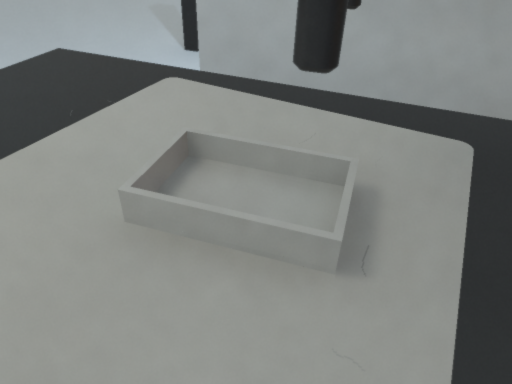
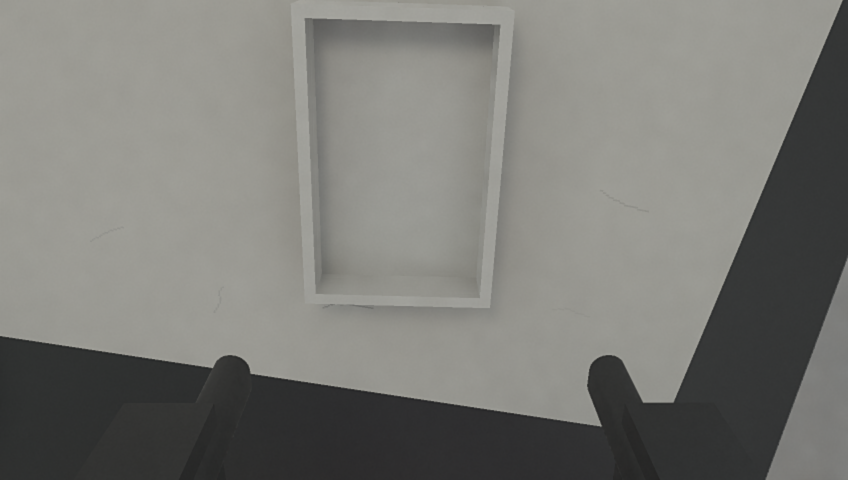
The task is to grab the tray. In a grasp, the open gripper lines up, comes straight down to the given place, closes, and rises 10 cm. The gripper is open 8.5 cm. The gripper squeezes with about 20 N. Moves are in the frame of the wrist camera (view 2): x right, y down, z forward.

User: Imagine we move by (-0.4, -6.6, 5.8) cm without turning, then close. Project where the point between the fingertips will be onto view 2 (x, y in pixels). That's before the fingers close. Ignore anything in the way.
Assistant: (409, 145)

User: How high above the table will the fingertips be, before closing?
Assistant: 0.8 cm

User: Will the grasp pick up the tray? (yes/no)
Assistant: yes
